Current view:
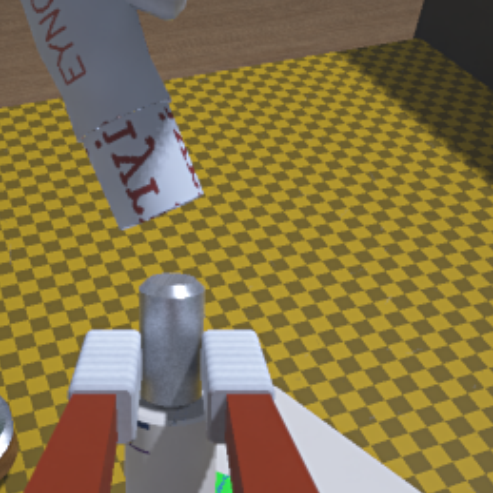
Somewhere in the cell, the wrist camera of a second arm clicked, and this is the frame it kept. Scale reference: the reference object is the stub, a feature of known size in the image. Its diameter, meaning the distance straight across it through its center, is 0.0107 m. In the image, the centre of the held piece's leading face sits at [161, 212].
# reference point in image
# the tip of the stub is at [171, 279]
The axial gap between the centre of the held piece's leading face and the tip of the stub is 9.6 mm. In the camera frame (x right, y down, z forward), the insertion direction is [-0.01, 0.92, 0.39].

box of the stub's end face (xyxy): [147, 273, 195, 285]
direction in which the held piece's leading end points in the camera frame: [0.39, 0.89, 0.25]
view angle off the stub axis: 75°
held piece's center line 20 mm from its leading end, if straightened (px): [162, 78]
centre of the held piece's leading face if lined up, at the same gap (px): [172, 218]
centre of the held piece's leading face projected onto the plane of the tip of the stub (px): [161, 270]
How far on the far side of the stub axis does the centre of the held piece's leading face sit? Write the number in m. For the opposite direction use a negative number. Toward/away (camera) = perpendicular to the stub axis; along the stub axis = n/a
0.0053
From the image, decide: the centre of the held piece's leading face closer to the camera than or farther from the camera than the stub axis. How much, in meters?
0.0053 m farther
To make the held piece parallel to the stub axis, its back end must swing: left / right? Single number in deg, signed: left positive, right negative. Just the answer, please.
-23
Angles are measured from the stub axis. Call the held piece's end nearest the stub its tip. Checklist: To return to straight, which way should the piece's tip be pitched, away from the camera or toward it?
The tip should be pitched 7° away from the camera.
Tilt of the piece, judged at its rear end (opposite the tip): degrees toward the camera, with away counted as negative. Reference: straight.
-7°
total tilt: 24°
